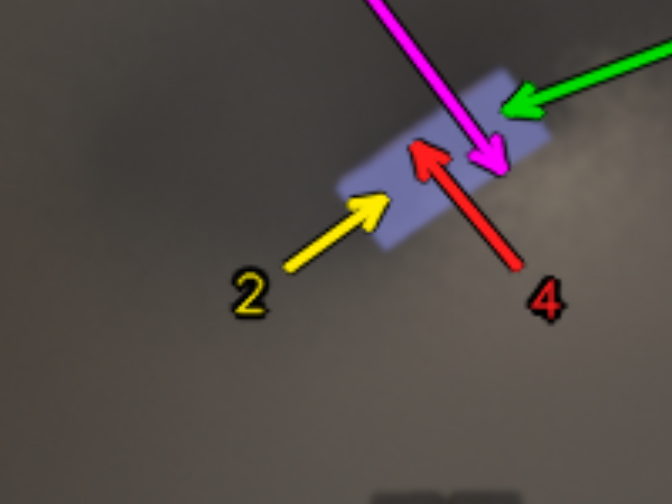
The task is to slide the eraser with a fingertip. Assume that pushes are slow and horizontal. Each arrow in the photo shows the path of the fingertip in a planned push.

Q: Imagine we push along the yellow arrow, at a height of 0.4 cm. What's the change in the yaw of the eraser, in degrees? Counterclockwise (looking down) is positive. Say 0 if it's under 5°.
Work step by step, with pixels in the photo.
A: The push goes from [289, 267] to [382, 199].
In the photo, it goes mostly right.
The center of mass is at [443, 157].
The push's line passes through the center of mass.
Pushing right, through the center of mass, slides it with almost no turn.
Answer: 0
